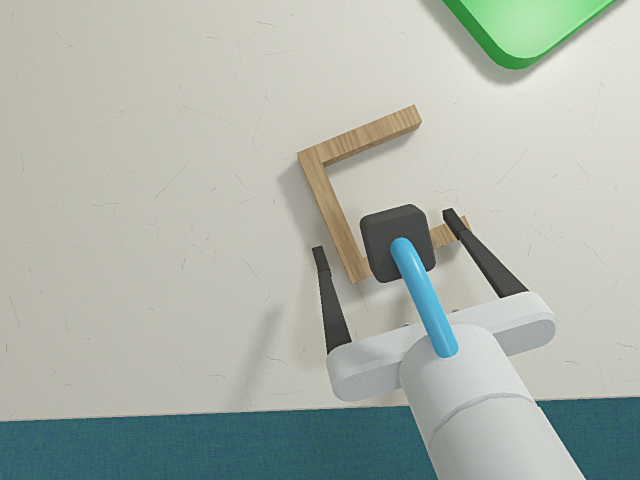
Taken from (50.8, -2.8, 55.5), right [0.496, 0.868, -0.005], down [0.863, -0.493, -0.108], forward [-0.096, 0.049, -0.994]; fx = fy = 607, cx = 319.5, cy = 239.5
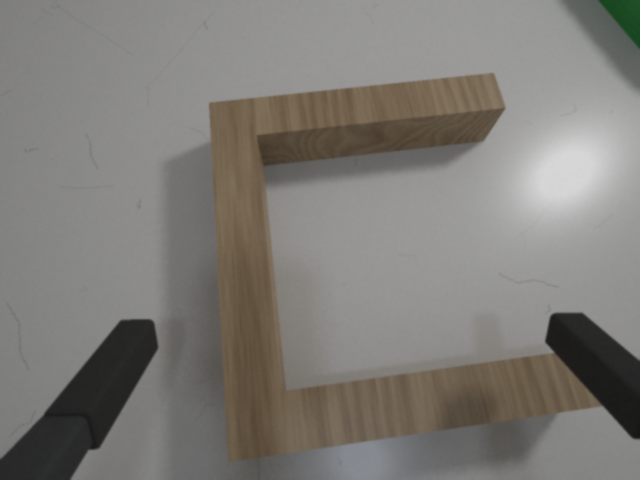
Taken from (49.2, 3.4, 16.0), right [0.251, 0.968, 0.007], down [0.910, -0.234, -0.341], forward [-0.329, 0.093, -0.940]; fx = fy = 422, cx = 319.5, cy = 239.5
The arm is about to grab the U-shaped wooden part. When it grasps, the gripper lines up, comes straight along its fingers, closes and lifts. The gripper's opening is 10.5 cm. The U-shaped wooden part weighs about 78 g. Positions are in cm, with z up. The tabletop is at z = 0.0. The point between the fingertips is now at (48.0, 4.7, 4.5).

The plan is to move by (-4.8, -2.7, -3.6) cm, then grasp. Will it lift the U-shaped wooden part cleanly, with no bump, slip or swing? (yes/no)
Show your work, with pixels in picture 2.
Open fingertips: (102, 241) and (379, 237)
Their height above the table: 1.0 cm
Way in: clear.
The fingers overlap it by 2.1 cm from their tips.
Width at the pads: 1.8 cm
Once gripped, the pads press on it head-on.
Weight: about 78 g
Center of mass: (341, 250)
The pads can hold that.
Answer: yes
